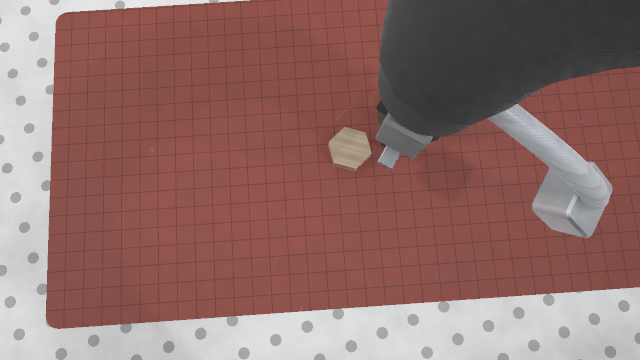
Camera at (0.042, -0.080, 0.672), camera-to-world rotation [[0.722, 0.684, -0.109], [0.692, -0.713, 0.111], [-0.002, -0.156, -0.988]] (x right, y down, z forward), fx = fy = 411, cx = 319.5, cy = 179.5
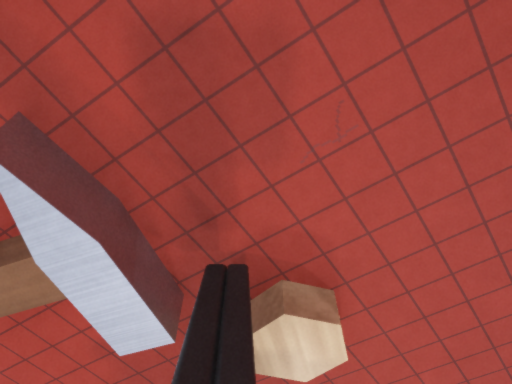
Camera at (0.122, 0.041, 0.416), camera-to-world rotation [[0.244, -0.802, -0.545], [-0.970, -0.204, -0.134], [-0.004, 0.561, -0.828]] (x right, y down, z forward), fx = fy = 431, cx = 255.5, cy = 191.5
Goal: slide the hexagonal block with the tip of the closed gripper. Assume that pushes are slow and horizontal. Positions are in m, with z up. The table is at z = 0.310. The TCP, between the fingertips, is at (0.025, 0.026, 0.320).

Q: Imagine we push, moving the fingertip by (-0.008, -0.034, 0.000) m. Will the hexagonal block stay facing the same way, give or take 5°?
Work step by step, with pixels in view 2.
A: The push goes from (228, 279) to (322, 314).
In view 2, it goes mostly right.
The center of mass is at (294, 332). Projected to the push's height, it's at (295, 339).
The push's line passes above the center of mass.
Pushing right, above the center of mass, turns it clockwise.
Answer: No.

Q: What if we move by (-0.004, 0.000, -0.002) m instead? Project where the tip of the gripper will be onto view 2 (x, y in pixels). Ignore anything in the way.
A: (226, 283)

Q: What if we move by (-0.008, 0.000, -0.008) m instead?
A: (224, 278)

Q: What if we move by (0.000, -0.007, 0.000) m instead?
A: (250, 283)

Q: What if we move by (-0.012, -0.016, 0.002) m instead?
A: (267, 317)

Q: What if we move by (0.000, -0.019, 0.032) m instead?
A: (293, 383)
